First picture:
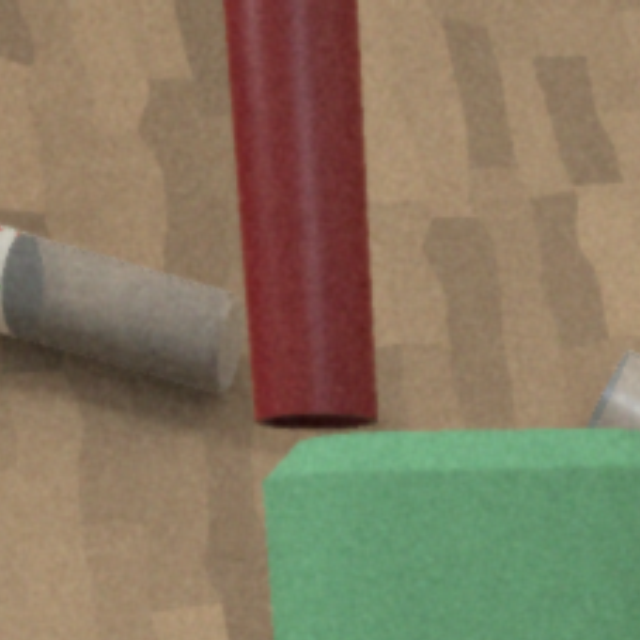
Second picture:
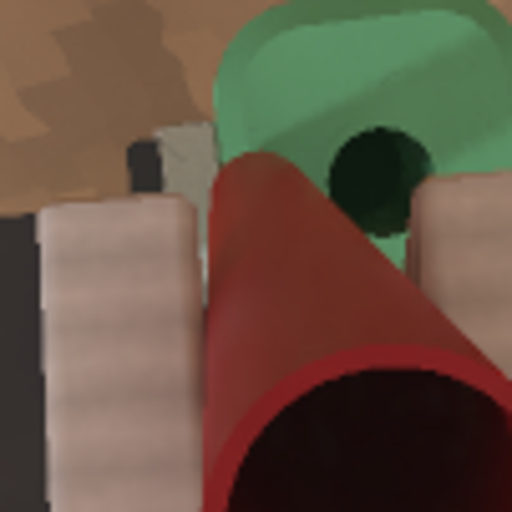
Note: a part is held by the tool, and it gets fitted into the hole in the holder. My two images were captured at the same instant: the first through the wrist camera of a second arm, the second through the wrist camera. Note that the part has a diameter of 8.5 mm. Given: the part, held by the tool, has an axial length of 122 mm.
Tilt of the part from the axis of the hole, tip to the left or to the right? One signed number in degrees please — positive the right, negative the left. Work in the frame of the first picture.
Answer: 0

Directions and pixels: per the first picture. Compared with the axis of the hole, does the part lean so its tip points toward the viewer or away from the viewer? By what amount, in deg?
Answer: 0 degrees

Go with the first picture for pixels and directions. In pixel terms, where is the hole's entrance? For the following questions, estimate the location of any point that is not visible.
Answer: (470, 457)

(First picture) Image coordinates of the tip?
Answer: (317, 422)

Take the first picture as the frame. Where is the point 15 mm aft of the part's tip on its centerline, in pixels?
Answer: (302, 182)

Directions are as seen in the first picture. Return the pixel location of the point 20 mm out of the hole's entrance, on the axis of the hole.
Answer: (462, 140)

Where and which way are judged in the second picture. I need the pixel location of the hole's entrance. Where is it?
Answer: (382, 182)

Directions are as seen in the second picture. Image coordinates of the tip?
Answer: (260, 201)

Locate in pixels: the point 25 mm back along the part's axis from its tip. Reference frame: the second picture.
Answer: (268, 222)

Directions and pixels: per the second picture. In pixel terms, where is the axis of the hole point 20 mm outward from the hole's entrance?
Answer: (405, 196)

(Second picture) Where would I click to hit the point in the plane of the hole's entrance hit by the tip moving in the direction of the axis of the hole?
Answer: (259, 200)

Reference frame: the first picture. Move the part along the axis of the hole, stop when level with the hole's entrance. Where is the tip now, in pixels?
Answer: (319, 460)

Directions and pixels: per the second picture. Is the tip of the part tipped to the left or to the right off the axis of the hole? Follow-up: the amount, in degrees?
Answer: 0 degrees

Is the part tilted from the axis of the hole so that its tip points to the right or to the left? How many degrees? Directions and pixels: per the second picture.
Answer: 0 degrees
